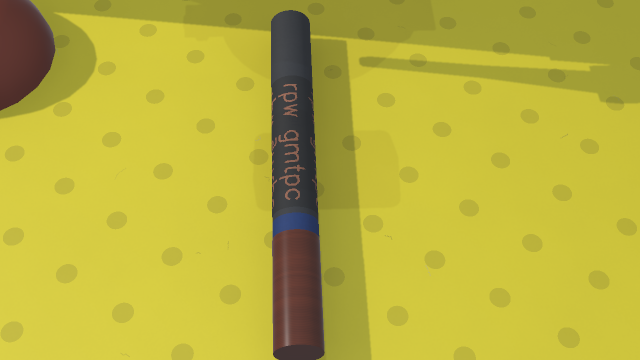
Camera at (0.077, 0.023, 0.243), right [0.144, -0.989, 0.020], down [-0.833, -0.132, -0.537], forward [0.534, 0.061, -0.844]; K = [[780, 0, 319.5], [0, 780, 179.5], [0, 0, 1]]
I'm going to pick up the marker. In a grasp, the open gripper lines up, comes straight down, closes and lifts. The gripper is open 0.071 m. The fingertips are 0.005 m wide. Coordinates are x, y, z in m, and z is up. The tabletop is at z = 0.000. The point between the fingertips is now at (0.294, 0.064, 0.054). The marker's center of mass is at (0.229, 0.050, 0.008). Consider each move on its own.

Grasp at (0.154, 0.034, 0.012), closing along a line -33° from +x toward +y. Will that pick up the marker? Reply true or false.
false

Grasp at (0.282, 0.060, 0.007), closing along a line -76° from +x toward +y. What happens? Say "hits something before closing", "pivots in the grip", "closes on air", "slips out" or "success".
success

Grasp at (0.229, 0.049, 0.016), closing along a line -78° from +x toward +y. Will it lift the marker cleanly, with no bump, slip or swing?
No.

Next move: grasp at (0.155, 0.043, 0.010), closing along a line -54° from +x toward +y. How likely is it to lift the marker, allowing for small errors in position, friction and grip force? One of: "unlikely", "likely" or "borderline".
unlikely

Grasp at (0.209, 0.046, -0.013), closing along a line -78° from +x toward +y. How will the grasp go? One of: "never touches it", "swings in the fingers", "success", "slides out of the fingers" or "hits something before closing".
hits something before closing

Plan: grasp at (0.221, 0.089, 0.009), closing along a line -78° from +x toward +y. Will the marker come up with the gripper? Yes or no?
No

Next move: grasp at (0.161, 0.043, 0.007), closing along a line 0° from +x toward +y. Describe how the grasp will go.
A finger hits the marker on the way in.
